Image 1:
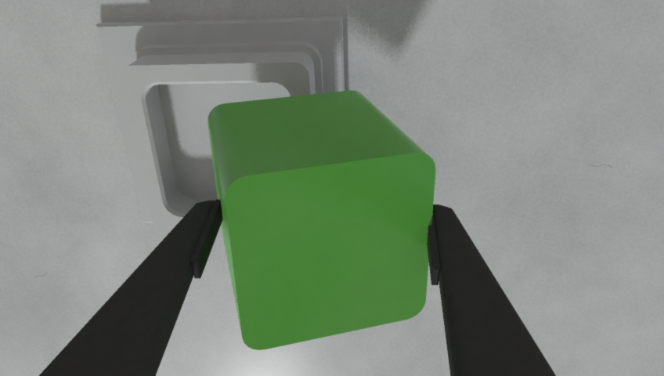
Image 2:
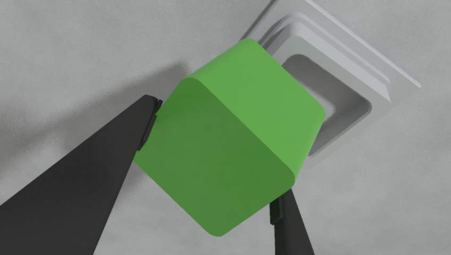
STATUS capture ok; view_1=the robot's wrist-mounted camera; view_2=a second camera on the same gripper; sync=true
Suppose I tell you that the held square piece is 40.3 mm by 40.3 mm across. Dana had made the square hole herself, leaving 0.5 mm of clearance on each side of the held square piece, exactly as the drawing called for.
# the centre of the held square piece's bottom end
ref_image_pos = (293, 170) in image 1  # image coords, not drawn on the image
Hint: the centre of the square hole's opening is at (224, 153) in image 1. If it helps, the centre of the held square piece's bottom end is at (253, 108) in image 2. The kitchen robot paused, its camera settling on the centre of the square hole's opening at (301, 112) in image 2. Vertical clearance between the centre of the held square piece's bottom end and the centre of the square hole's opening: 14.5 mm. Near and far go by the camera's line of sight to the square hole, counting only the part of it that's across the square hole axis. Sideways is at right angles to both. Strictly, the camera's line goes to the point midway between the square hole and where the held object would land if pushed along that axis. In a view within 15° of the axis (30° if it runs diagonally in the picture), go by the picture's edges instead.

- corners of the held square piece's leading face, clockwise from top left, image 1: (205, 105), (367, 88), (365, 224), (224, 248)
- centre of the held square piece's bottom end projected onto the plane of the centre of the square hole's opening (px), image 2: (256, 86)

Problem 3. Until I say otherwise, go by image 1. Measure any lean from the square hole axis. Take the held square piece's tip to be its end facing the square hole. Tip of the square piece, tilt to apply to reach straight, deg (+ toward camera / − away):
9.4°

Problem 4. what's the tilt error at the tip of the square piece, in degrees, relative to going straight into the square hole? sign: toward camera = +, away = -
-9.4°

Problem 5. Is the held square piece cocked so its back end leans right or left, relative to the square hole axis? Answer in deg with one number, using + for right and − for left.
17.7
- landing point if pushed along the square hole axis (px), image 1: (300, 148)

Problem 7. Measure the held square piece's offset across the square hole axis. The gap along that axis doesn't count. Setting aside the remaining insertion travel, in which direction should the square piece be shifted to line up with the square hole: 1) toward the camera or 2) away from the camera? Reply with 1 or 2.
2

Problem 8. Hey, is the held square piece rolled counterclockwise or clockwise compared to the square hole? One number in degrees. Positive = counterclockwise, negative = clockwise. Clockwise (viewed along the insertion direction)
-1.2
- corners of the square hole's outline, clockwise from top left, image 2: (295, 51), (375, 107), (305, 161), (233, 117)
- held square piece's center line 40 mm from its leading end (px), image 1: (335, 254)
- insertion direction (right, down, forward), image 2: [0.14, -0.65, 0.74]
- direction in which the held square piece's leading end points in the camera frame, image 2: [0.41, -0.44, 0.80]
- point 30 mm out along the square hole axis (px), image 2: (302, 164)

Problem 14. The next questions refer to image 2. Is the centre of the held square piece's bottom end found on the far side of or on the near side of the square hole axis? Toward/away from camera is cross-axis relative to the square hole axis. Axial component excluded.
near side

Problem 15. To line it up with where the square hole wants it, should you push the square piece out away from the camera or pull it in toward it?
Push out

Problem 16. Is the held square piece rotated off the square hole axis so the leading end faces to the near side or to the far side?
far side

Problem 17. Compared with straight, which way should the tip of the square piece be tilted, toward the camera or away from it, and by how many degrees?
Toward the camera, 12.5°
